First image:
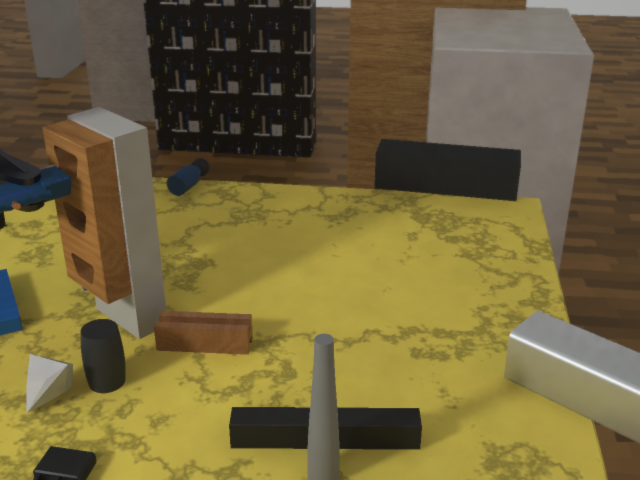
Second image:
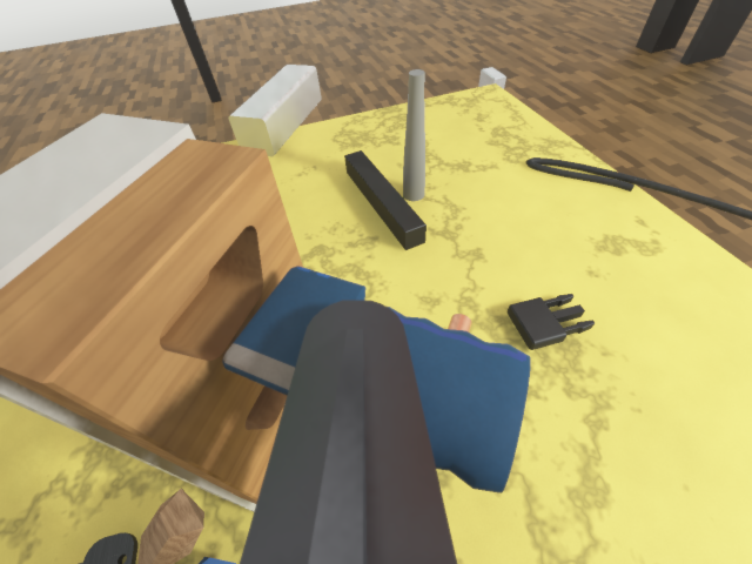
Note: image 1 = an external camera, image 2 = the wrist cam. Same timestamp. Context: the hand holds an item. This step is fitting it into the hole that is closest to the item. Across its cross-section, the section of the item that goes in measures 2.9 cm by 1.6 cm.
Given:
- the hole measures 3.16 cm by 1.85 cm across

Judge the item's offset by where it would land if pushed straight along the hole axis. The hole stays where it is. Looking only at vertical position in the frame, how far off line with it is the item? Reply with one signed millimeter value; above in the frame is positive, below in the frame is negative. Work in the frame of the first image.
-11 mm
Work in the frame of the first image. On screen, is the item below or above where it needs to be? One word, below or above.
below
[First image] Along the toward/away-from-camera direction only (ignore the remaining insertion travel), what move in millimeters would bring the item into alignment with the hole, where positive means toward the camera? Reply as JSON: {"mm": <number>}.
{"mm": 3}
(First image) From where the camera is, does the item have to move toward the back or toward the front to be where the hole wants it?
front
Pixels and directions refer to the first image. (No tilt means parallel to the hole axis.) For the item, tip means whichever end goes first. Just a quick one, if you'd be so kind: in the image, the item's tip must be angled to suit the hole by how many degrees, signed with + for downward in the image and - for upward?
-2°
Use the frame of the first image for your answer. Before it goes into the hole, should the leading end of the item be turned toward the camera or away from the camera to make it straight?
away
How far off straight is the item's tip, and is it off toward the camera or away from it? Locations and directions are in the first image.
4°, toward the camera
